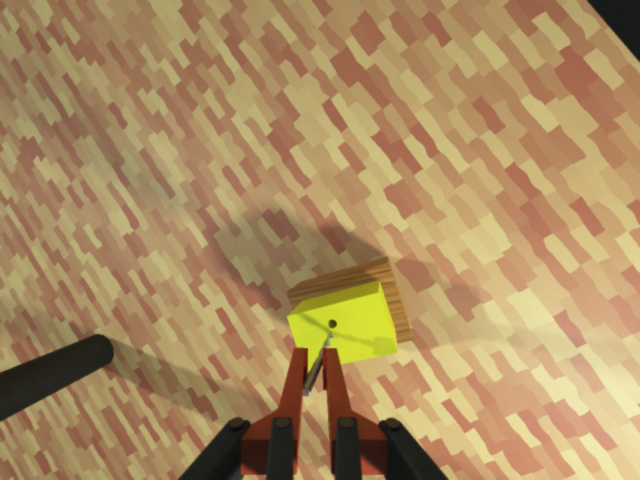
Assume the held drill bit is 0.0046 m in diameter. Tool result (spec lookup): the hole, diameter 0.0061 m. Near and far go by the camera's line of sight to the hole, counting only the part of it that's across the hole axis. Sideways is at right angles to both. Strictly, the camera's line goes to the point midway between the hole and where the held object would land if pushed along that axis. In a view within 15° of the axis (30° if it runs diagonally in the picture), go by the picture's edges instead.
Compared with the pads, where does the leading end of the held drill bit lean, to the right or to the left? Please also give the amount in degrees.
14° right

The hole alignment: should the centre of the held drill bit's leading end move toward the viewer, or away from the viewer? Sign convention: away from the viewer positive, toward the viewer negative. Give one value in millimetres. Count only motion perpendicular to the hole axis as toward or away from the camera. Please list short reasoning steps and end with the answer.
Leading end at (331, 334), hole at (332, 323)
Gap along the axis ≈ 1.6 mm
Pushed straight in, it lands at (332, 333)
Its miss has a component of 8.5 px away from the viewer
Scale that way ≈ 1.42 px/mm
Offset = 8.5 / 1.42 = 6.0 mm
=> -6.0

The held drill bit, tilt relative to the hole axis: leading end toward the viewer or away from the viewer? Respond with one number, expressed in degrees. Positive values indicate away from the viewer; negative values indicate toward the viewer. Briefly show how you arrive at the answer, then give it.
If it were straight, the held drill bit would be seen about 25° from end-on
It's seen about 25° from end-on
Its tail end leans 25 - 25 = 0°
=> 0
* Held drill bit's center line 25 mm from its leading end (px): (323, 351)
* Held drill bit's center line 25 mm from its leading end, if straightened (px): (323, 351)
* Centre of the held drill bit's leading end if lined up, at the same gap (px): (331, 324)
